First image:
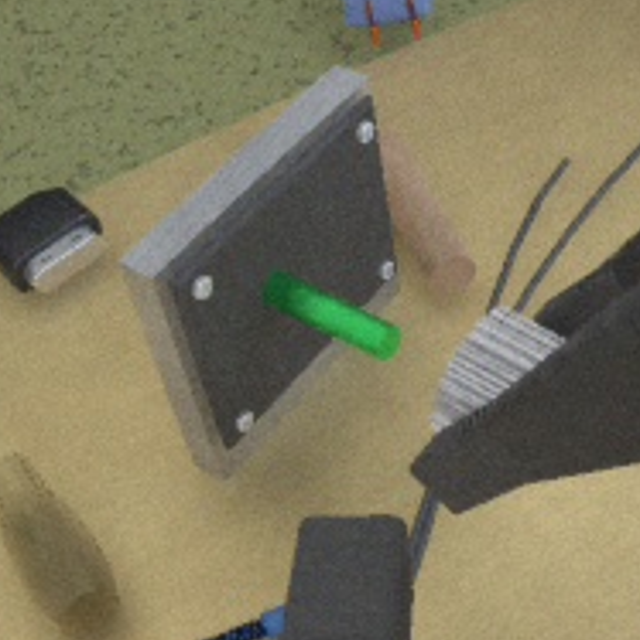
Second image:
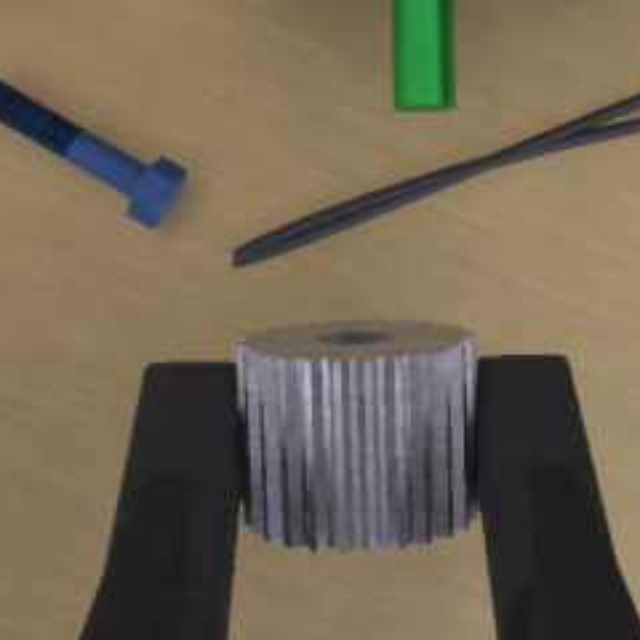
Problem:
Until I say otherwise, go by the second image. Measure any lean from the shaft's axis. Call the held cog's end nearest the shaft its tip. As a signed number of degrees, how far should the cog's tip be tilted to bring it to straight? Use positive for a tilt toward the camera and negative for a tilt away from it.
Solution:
-6.5°

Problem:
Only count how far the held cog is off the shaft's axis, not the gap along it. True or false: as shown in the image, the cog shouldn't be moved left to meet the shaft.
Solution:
True

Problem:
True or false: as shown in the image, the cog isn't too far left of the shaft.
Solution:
False

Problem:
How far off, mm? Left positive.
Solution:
8.5 mm

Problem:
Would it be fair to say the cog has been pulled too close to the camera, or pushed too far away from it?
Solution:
pulled
